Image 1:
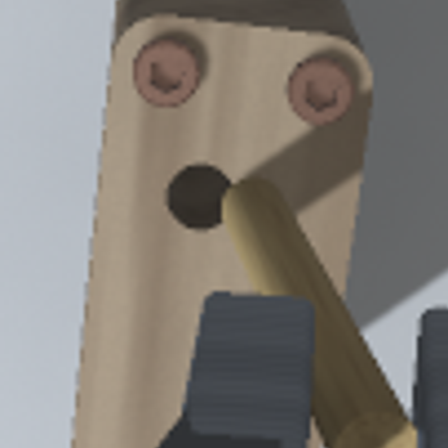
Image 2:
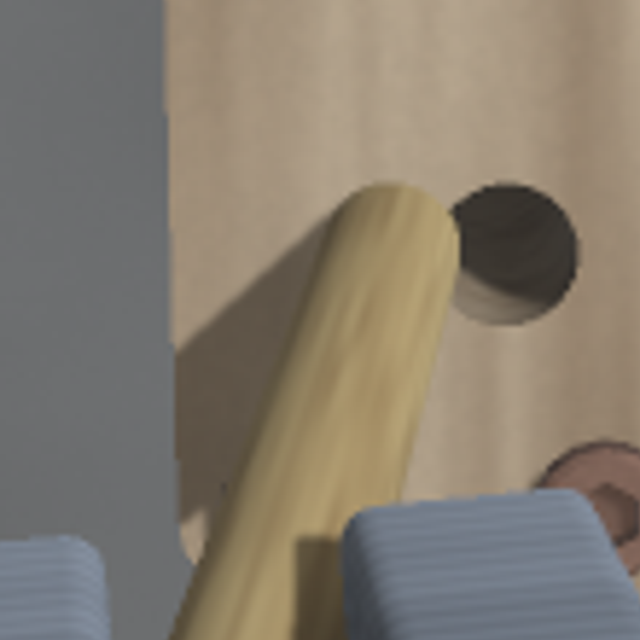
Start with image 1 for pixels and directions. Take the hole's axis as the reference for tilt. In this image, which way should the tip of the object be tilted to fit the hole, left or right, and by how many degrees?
Right, 5.6 degrees
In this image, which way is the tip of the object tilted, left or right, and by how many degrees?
Left, 5.6 degrees
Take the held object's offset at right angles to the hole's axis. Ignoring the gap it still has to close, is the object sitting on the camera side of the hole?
No
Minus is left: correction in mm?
-5 mm
